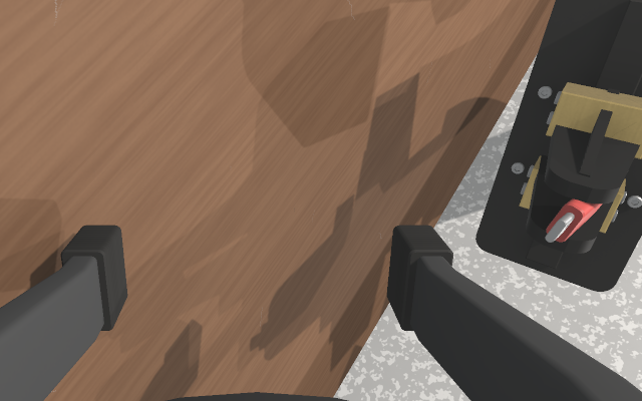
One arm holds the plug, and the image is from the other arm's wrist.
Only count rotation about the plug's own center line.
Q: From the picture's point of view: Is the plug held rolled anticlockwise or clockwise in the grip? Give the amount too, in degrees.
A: clockwise, 12 degrees
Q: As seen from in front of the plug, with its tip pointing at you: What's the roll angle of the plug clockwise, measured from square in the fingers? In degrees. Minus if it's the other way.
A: 12
